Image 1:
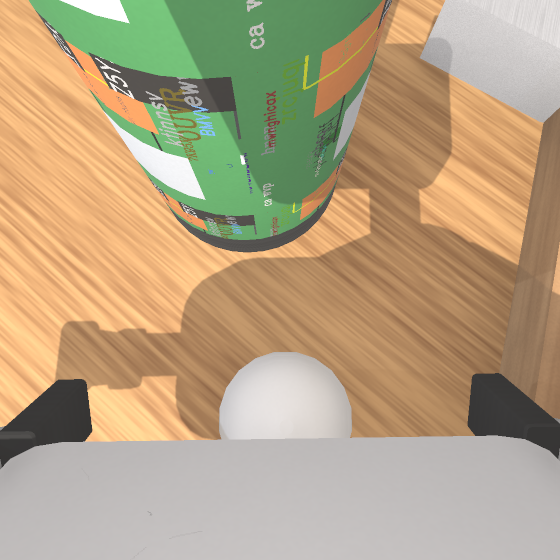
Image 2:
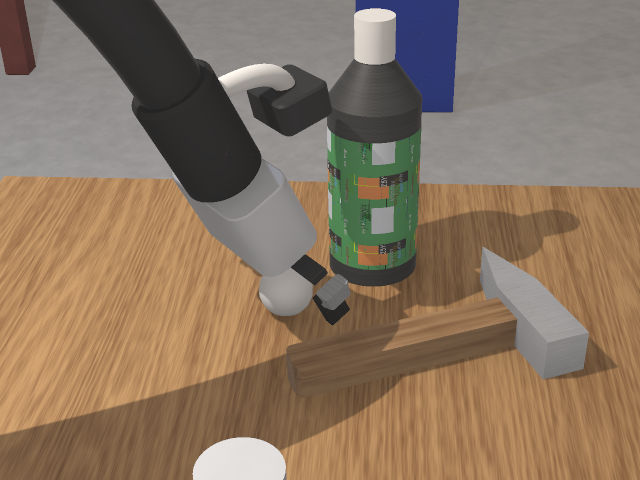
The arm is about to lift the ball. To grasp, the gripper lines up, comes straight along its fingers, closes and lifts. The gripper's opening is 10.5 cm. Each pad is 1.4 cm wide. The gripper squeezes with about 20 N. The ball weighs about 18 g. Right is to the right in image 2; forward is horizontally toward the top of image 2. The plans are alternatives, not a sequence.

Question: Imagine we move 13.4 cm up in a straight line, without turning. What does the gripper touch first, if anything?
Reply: Nothing

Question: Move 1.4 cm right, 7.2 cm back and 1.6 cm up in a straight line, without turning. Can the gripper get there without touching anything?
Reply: Yes.

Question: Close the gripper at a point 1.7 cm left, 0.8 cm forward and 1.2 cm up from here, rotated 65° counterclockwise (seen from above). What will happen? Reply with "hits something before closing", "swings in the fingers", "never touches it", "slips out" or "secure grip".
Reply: slips out

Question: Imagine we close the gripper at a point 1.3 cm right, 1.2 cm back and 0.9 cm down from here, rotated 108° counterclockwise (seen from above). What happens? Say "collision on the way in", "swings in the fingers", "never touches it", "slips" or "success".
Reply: collision on the way in
